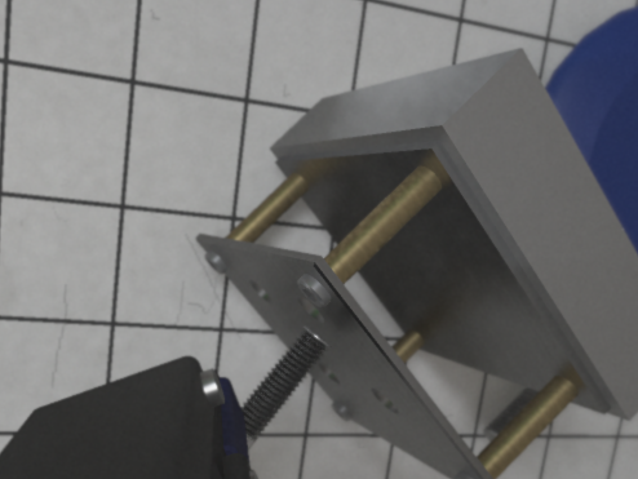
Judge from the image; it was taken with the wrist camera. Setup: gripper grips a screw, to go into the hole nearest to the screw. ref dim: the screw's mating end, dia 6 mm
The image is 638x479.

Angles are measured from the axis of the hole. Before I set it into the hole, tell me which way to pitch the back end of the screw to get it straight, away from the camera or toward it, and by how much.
Toward the camera by 13°

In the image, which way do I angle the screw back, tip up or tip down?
Tip down

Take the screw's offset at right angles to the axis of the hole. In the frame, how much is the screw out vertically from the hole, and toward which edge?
4.2 mm, toward the bottom edge

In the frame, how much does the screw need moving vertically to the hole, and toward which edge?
4.2 mm, toward the top edge

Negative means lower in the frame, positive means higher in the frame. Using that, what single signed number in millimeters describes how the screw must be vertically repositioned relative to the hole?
+4.2 mm
